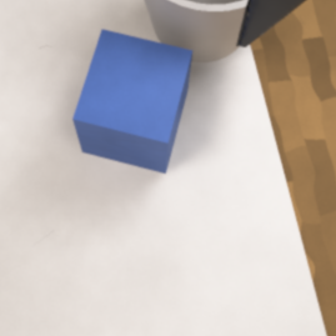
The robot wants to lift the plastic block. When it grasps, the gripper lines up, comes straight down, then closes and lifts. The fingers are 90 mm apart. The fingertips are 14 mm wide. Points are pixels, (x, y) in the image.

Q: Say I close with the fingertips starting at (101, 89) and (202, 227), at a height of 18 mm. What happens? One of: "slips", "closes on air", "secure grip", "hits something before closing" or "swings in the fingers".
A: hits something before closing
